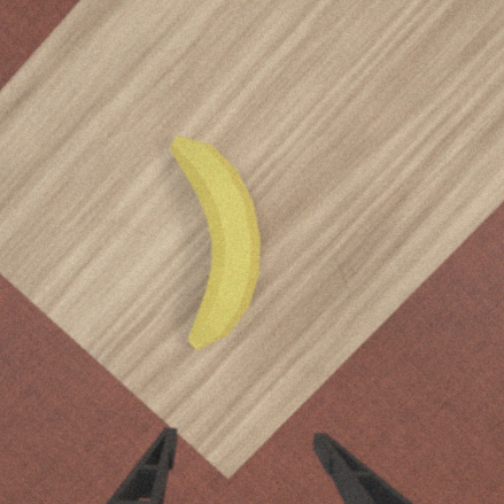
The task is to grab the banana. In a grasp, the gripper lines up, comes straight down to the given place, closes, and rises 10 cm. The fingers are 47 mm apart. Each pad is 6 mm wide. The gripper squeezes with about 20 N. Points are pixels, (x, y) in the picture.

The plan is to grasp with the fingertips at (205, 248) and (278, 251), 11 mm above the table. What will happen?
It's held firmly, and lifts cleanly.
